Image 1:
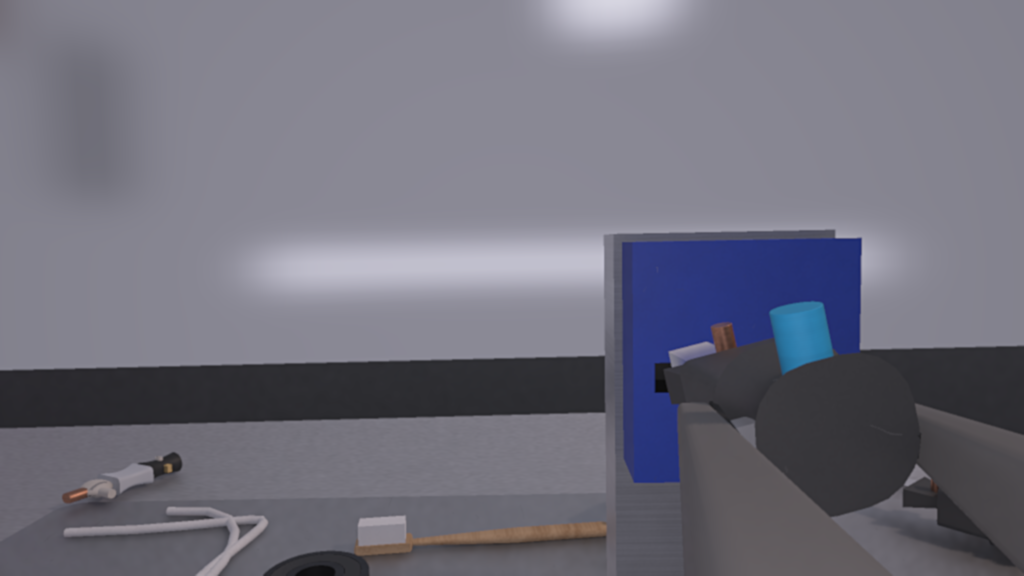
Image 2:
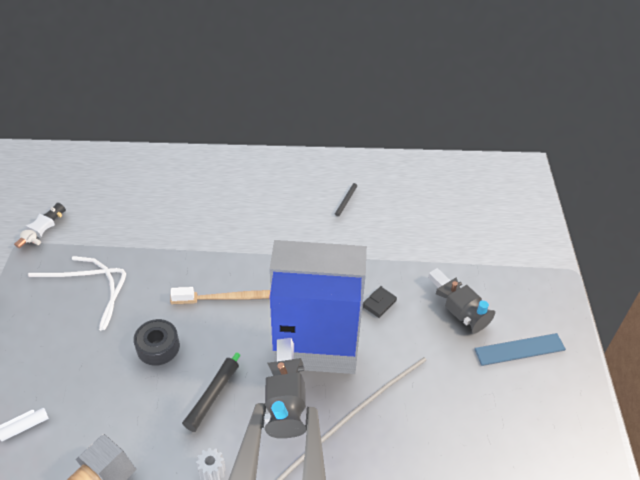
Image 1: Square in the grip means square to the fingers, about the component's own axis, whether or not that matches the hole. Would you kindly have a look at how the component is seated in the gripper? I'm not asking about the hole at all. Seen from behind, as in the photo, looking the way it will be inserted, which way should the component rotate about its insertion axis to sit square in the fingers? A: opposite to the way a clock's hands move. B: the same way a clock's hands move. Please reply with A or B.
B

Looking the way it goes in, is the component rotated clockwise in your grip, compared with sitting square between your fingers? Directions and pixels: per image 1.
No

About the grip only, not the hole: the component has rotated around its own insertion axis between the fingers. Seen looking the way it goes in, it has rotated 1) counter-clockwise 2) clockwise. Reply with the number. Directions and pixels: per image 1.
1

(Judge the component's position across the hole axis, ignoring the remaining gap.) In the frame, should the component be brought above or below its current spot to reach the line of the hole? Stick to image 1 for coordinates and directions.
Below

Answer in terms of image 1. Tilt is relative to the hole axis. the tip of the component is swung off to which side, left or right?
left

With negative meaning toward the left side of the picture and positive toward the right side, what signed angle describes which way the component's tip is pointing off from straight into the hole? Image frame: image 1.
-6.1°

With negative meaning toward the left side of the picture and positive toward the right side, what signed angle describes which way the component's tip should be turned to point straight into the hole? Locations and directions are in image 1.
+6.1°

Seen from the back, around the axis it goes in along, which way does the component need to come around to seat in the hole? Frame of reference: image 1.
Clockwise
